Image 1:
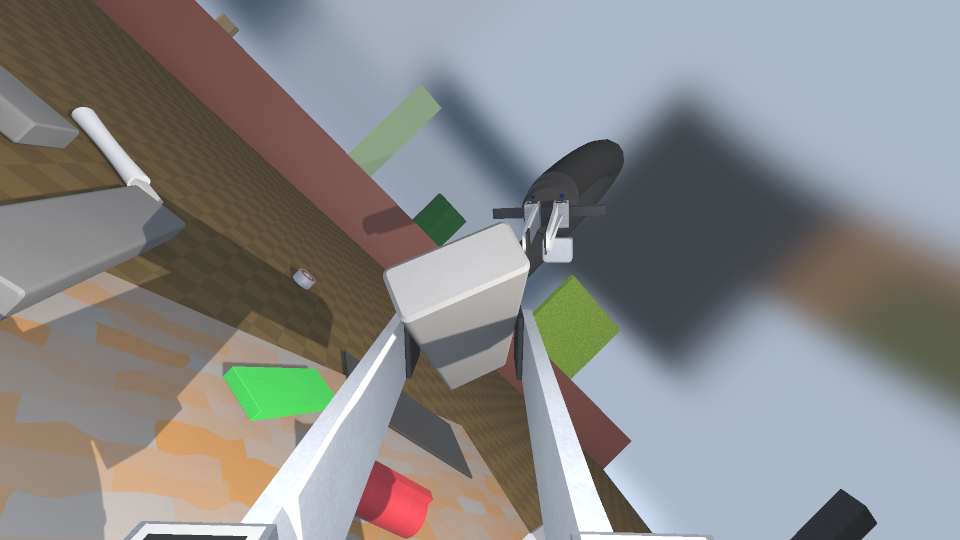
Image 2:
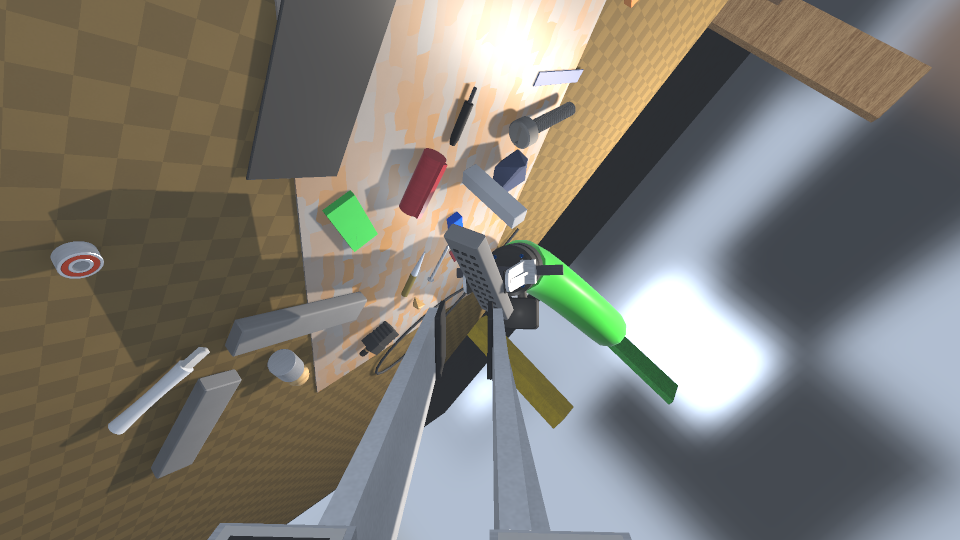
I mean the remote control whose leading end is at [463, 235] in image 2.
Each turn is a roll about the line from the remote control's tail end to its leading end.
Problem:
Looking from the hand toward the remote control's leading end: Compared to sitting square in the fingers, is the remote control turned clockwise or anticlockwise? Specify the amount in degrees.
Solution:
26° anticlockwise
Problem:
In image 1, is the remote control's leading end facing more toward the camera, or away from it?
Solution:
away
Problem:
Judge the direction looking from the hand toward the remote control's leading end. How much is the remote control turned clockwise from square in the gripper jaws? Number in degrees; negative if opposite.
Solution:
-26
